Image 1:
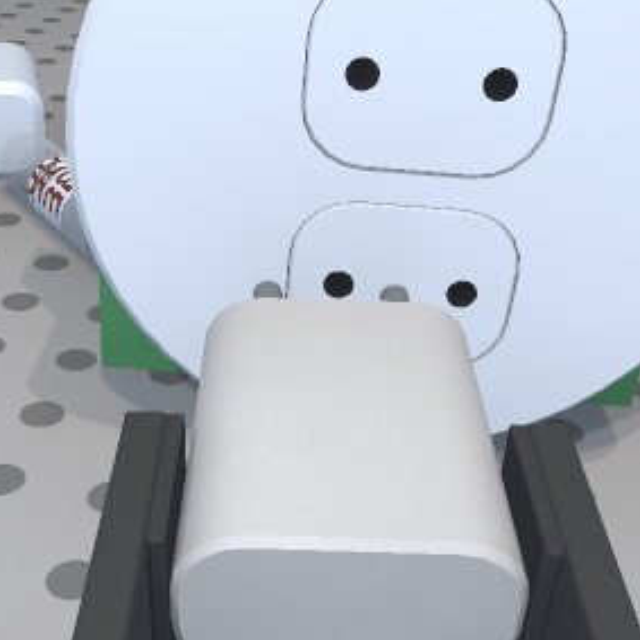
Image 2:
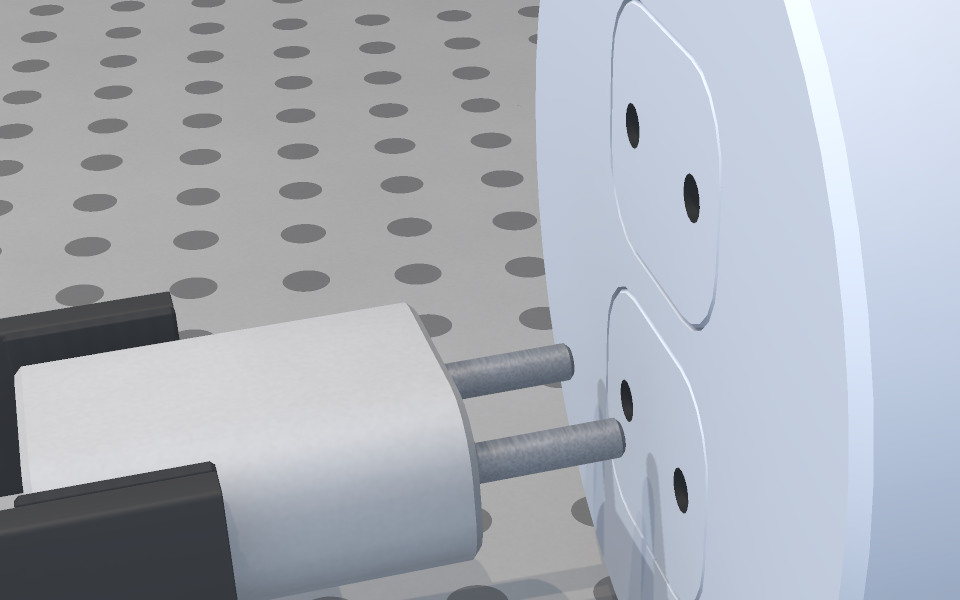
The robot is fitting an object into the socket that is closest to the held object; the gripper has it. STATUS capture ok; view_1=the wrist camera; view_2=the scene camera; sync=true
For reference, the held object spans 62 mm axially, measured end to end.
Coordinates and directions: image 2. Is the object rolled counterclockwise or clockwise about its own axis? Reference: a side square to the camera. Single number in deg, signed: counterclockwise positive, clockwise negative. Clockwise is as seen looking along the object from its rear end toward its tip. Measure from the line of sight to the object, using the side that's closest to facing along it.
-29
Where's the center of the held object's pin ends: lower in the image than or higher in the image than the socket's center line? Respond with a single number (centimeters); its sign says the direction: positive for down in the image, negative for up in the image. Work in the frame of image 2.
-0.59
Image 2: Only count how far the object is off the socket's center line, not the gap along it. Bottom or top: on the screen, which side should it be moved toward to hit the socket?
bottom
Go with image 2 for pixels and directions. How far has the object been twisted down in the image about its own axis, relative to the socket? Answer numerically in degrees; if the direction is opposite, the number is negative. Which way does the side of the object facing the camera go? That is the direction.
-2
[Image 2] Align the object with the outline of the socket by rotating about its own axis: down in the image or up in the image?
down
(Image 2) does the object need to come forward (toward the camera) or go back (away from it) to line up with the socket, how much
forward, 9.0 mm
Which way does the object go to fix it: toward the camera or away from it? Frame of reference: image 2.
Toward the camera, 9.0 mm.
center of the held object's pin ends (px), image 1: (330, 293)
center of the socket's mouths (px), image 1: (400, 289)
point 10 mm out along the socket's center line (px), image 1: (404, 322)
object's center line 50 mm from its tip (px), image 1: (343, 529)
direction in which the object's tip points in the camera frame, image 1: [0.02, -0.54, 0.84]
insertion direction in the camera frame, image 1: [0.04, -0.50, 0.86]
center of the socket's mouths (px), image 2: (652, 443)
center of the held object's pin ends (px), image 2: (594, 397)
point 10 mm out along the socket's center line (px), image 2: (562, 456)
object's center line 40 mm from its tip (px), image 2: (240, 461)
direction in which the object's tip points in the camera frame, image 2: [0.97, -0.16, 0.19]
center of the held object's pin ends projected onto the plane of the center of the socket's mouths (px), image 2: (623, 393)
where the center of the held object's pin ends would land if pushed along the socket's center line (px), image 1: (330, 282)
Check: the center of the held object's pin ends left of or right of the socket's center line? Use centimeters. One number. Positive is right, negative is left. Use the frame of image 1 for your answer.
-1.05
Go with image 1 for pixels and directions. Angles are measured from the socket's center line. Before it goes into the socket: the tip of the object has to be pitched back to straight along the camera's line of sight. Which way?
Away from the lens
